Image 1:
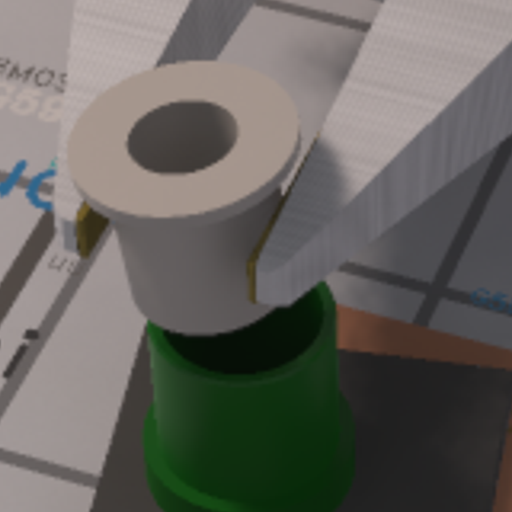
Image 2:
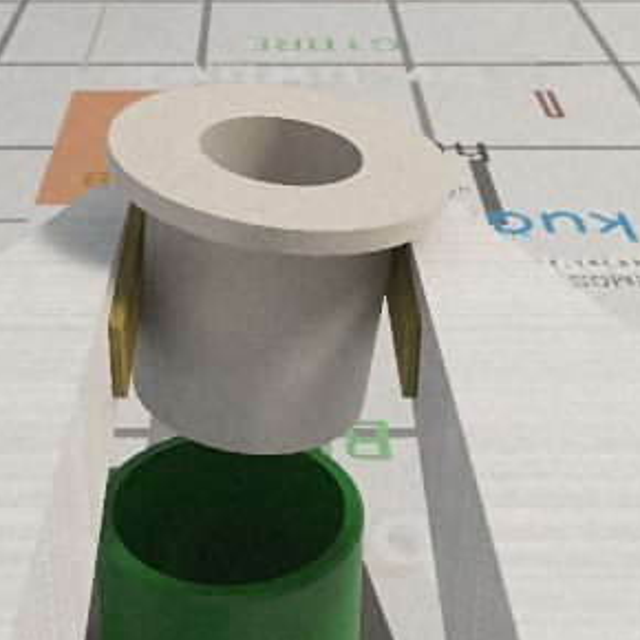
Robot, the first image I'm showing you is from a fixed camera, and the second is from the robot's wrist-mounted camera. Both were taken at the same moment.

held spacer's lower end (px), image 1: (212, 275)
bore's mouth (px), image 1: (242, 313)
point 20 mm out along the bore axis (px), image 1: (235, 200)
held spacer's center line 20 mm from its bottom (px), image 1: (186, 153)
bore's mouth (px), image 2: (228, 505)
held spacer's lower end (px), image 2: (248, 382)
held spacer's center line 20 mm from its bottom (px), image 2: (277, 177)
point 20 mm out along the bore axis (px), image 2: (225, 310)
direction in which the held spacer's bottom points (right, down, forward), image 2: [-0.12, 0.88, 0.46]
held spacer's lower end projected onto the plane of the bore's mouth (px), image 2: (249, 476)
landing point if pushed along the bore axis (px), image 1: (216, 332)

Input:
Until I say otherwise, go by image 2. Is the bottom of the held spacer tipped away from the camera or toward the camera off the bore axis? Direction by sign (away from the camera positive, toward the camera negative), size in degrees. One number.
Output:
0

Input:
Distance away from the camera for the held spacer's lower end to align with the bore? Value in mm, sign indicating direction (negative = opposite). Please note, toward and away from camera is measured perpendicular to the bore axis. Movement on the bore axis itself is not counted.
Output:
-4.0

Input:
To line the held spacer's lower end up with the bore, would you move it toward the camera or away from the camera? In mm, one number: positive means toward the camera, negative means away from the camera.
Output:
4.0

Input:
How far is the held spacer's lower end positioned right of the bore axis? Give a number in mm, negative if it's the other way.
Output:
1.9

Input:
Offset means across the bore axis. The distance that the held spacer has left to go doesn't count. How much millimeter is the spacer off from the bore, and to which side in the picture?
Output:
1.9 mm to the right

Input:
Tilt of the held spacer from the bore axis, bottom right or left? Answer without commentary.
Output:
left

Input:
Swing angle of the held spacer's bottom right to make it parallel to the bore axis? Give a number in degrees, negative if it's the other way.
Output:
7

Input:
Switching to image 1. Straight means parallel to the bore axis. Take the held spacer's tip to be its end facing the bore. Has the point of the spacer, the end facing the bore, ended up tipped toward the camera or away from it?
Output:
Toward the camera

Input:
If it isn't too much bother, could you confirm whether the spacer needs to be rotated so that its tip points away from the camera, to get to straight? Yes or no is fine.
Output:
Yes
